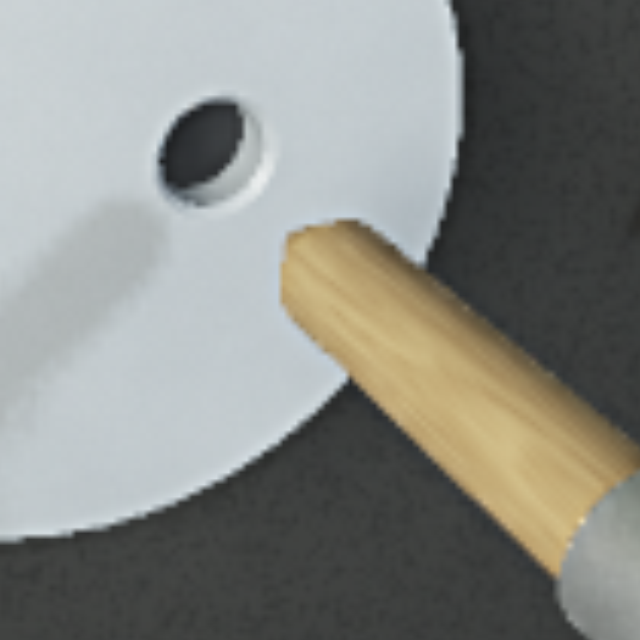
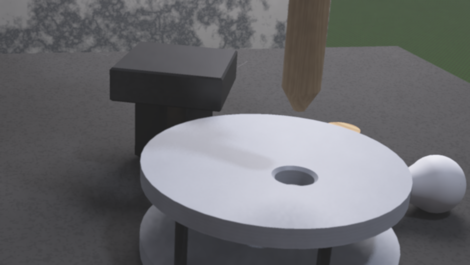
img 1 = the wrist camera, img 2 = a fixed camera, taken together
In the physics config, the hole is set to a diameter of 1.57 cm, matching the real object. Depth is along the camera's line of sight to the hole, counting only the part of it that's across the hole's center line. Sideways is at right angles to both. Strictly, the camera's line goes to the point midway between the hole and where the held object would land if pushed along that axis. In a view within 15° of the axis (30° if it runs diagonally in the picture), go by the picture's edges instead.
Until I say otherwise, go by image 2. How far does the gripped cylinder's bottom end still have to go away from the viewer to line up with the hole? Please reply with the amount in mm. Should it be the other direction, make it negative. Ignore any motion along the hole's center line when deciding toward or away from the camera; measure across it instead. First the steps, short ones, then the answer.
Image 2: leading end at [299, 109], hole at [294, 175]
Image 1: leading end at [299, 243], hole at [217, 158]
Let g be the gap along the axis, d the offset away from image 2's camera, and s the offset to the right in image 2
s ≈ -0.9 mm
In image 2 it looks 24.6 mm out along the axis: 0.91 g + 0.42 d = 24.6
In image 1 it looks 14.4 mm out along the axis: 0.57 g - 0.77 d - 0.28 s = 14.4
Solving: g = 26.5 mm, d = 1.2 mm
=> -1.2

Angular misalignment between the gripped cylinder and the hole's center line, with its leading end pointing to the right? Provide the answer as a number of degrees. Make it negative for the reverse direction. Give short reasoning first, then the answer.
Leading end at [299, 109]
30 mm back along its center line: [306, 31]
If it were straight, that would be at [306, 31]
The difference has a component of 0.3 px to the left
At about 2.79 px/mm, that's 0.3 / 2.79 = 0.1 mm
Its back end leans asin(0.1 / 30) = 0° that way
=> 0
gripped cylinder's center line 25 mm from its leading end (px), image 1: [405, 338]
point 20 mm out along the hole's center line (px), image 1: [286, 218]
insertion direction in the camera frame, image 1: [-0.56, -0.44, 0.70]
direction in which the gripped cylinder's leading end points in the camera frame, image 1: [-0.56, -0.44, 0.70]
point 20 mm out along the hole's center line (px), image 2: [299, 127]
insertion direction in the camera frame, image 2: [-0.06, 0.93, 0.37]
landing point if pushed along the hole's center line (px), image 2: [292, 173]
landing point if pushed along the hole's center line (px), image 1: [206, 161]
